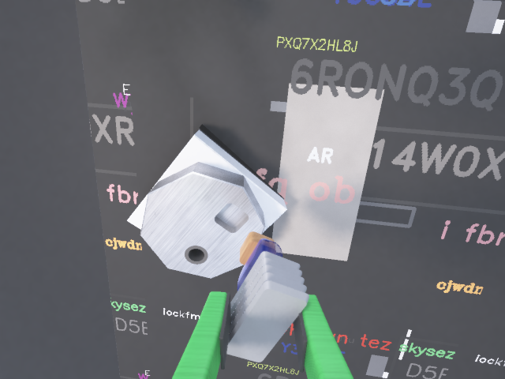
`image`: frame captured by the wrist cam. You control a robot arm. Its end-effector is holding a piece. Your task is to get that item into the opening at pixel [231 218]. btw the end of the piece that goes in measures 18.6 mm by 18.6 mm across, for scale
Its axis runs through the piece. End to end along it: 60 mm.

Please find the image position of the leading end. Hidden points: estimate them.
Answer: (257, 245)
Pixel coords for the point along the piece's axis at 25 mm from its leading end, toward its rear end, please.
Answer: (259, 272)
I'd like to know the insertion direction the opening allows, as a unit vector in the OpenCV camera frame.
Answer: [-0.04, -0.41, 0.91]
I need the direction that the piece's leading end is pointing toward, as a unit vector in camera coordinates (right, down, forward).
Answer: [-0.04, -0.41, 0.91]
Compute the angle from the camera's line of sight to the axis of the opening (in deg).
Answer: 30.8
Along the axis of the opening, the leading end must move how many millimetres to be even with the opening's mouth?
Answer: 29.3 mm
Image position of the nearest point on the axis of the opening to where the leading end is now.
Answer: (229, 241)
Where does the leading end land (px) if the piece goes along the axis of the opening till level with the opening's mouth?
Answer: (255, 221)
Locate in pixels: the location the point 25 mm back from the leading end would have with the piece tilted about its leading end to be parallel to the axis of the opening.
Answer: (259, 272)
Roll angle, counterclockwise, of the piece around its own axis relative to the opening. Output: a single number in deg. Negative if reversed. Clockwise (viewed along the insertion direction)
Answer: 15.3
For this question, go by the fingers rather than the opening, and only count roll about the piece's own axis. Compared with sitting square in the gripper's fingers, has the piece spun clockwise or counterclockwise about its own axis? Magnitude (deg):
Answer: 25.5 degrees clockwise
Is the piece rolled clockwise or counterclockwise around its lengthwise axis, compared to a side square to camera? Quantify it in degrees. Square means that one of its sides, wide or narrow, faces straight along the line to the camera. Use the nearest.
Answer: 30.1 degrees clockwise
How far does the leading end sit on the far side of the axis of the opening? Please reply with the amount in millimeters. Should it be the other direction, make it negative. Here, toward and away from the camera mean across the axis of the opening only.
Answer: 2.9
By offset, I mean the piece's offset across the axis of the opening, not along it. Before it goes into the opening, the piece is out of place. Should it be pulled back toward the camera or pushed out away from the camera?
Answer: Pulled back
